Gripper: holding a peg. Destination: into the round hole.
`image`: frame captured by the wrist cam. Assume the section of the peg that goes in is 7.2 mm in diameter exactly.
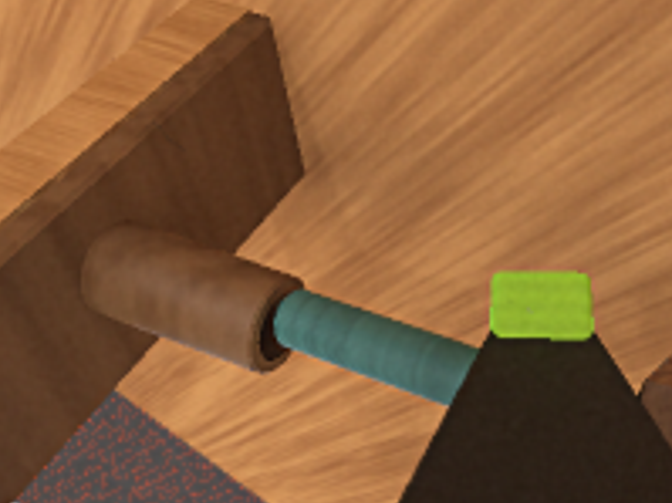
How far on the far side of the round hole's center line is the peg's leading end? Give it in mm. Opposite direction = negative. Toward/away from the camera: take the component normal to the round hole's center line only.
-2.4
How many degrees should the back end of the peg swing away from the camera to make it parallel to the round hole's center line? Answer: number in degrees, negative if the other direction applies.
8
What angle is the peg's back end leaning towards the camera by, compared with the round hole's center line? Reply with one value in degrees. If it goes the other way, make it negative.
8
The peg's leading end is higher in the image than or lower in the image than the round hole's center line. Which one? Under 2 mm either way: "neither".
neither
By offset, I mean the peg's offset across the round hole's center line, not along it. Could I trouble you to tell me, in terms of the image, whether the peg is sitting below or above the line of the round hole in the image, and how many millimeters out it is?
Above, 1.5 mm
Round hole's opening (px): (281, 325)
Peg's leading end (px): (288, 315)
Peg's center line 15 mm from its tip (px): (393, 352)
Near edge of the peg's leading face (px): (276, 310)
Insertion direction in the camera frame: [-0.92, -0.30, 0.24]
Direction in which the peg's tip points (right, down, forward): [-0.89, -0.27, 0.37]
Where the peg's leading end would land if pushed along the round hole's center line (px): (276, 311)
